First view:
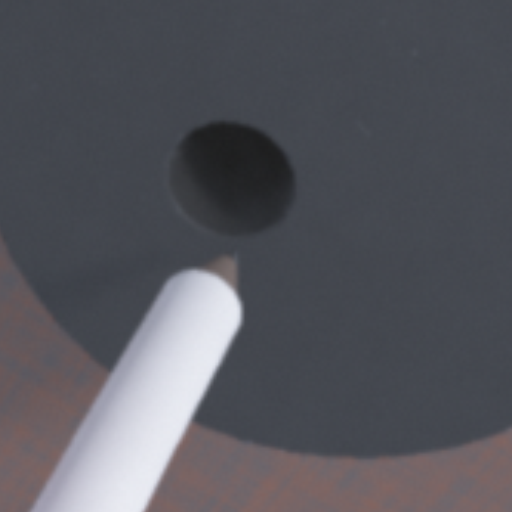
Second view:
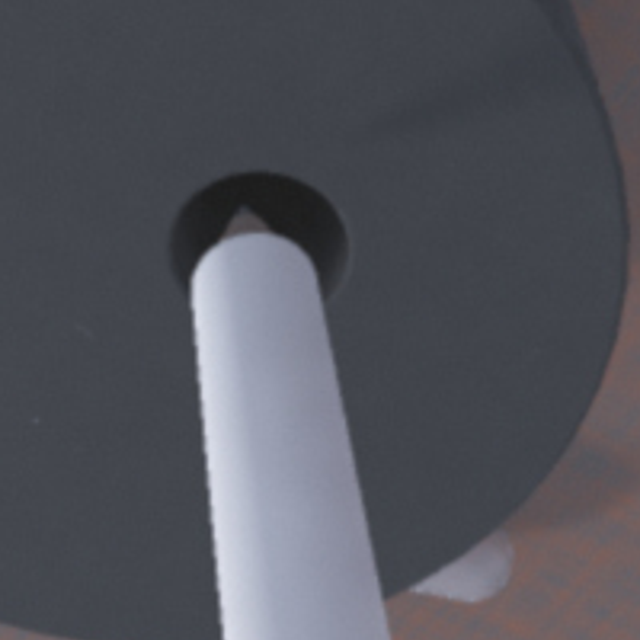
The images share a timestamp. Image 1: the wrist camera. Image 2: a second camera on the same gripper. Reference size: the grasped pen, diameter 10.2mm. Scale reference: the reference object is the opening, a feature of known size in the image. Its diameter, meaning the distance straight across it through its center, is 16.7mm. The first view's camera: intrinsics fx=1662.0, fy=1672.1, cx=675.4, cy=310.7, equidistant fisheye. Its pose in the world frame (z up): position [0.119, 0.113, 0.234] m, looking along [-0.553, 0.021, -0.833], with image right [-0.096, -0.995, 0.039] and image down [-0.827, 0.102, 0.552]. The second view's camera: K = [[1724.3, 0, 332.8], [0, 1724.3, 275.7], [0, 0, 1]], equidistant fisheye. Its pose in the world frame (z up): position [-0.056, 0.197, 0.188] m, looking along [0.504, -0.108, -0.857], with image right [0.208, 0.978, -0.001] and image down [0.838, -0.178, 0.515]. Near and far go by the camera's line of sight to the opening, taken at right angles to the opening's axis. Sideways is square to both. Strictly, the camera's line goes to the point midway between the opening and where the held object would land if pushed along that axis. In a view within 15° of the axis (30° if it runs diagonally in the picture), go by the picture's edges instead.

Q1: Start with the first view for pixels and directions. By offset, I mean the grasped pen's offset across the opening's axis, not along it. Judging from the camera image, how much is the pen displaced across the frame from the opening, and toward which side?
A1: 3 mm toward the right
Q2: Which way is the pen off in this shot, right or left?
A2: It's off to the right.
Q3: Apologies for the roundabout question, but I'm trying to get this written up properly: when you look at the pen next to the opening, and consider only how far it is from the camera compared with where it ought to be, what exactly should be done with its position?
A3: Move it closer to the camera
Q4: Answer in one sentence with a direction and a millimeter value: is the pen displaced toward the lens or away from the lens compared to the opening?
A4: It is displaced 7 mm away from the lens.
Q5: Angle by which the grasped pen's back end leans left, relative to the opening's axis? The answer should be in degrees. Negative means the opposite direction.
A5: 6
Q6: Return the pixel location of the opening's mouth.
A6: (230, 181)
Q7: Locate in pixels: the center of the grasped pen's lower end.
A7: (232, 253)
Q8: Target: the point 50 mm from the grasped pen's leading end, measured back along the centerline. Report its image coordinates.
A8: (95, 497)
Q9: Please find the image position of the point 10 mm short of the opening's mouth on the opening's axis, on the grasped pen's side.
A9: (215, 220)
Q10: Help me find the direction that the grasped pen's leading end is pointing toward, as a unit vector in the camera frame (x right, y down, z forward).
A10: [0.07, -0.53, 0.84]
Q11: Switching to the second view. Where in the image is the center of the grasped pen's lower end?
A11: (243, 211)
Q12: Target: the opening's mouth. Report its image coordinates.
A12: (260, 252)
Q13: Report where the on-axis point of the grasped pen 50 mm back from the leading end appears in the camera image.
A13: (298, 586)
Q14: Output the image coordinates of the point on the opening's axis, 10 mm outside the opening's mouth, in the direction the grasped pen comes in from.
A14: (255, 309)
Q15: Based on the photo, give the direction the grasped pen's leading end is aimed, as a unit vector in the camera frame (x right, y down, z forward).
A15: [-0.11, -0.52, 0.85]
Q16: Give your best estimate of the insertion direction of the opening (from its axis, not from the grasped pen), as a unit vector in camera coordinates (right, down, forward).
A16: [0.00, -0.52, 0.86]
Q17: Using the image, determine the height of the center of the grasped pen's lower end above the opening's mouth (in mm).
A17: 5 mm
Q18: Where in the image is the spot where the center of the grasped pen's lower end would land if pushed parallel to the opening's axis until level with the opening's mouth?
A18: (246, 183)
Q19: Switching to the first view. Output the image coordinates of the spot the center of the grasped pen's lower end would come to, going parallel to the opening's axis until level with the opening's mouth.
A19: (239, 231)
